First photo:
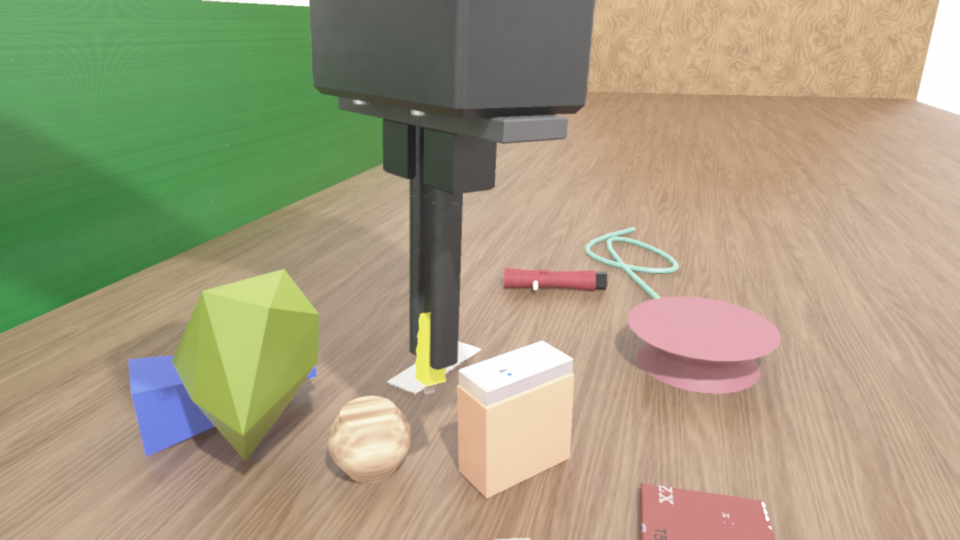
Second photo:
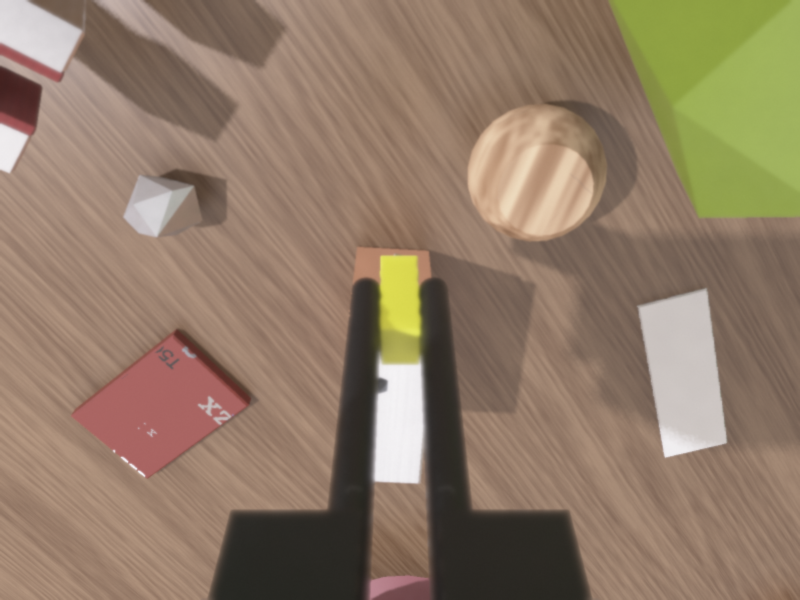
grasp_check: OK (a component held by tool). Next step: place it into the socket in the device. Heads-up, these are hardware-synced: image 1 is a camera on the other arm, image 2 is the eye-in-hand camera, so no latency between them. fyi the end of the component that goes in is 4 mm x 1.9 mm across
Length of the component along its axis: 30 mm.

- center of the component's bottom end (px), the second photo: (399, 261)
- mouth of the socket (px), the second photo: (382, 385)
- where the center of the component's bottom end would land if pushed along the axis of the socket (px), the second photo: (399, 259)
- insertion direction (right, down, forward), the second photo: [0.00, -0.45, 0.89]
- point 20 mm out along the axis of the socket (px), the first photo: (503, 324)
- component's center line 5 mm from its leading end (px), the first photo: (429, 379)
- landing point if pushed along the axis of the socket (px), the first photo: (428, 394)
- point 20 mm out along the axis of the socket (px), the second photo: (381, 437)
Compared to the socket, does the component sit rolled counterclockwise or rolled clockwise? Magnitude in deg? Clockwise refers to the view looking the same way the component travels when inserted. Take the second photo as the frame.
4° counterclockwise
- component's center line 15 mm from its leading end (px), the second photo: (399, 301)
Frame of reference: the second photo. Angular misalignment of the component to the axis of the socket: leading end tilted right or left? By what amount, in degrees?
0°
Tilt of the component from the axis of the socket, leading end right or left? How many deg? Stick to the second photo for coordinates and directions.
0°
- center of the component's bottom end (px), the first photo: (428, 392)
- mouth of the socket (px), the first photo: (503, 370)
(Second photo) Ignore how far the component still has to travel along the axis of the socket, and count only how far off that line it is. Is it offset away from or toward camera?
Toward
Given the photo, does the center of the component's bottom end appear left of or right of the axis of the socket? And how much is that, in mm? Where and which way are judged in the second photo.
3.2 mm right
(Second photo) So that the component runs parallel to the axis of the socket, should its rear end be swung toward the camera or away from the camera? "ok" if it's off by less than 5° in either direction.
toward
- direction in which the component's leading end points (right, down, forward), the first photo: [-0.10, 0.96, 0.26]
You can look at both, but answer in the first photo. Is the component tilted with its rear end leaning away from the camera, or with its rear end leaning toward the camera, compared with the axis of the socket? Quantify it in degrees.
5° away
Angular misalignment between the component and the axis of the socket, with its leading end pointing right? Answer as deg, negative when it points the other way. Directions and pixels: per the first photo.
-6
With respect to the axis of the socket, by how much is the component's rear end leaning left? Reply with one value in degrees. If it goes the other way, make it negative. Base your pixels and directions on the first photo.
-6
